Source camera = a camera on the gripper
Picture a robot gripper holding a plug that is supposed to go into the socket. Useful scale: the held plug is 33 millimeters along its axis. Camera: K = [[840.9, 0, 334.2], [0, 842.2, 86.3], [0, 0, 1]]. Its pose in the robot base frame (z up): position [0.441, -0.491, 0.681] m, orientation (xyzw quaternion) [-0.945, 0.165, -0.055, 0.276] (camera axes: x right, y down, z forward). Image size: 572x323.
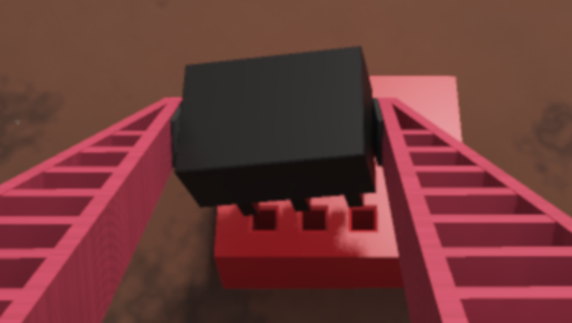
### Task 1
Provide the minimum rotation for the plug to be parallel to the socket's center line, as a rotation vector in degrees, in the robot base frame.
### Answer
[4, 10, 0]
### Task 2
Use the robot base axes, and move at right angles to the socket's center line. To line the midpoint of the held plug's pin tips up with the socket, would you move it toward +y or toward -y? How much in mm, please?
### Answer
+y, 2 mm
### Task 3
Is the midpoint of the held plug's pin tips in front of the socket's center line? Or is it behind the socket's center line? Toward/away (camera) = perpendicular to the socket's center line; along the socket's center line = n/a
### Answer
In front
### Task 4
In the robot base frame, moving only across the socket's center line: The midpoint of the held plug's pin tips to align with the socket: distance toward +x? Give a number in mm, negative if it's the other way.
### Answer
3
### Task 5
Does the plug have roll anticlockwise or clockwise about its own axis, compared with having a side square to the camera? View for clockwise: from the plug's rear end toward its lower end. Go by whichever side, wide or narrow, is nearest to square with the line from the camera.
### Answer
Clockwise
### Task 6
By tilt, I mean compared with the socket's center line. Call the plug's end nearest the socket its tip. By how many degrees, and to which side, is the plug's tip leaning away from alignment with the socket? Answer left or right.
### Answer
10.7 degrees, right
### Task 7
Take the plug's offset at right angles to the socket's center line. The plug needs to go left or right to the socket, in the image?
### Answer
Right
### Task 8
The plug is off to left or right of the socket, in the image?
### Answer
Left
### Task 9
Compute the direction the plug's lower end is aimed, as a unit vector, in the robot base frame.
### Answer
[0.17, -0.06, -0.98]
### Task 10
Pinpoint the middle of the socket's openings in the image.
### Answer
[313, 196]
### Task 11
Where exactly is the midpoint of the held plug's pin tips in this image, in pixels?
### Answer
[303, 180]
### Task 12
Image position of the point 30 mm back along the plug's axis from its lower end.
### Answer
[272, 113]
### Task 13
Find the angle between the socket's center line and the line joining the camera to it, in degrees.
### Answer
25.3°
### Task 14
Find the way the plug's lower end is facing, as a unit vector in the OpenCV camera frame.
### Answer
[0.17, 0.53, 0.83]
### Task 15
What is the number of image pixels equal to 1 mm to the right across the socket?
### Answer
4.1
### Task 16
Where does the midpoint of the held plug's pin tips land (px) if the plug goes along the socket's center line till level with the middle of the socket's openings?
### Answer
[304, 207]
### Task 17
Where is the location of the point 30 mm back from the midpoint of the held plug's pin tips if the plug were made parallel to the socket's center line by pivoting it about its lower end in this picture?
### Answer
[300, 112]
